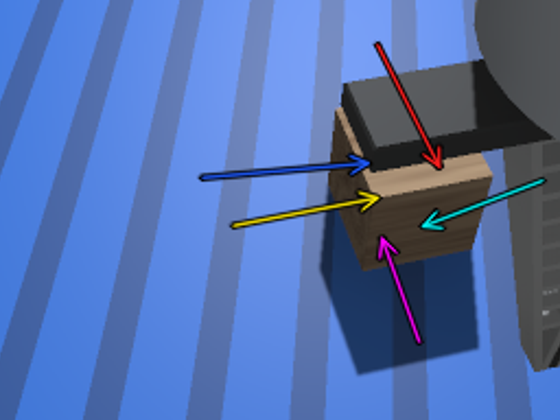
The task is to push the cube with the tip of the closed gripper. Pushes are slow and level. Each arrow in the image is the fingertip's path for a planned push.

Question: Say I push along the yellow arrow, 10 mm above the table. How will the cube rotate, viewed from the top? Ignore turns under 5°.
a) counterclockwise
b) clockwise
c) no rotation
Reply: c

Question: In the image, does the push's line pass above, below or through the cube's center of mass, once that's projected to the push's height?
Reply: Through it

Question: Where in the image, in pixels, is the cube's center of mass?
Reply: (404, 179)

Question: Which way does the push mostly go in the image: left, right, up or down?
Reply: right

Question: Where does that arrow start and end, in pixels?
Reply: From (233, 225) to (377, 197)
